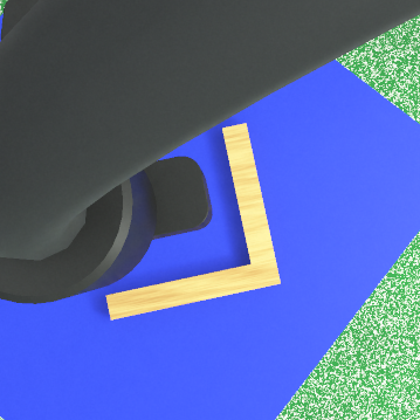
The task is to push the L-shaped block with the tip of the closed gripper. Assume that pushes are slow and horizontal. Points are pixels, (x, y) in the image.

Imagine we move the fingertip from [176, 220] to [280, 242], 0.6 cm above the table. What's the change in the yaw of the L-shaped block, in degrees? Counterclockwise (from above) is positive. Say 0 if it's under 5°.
-8
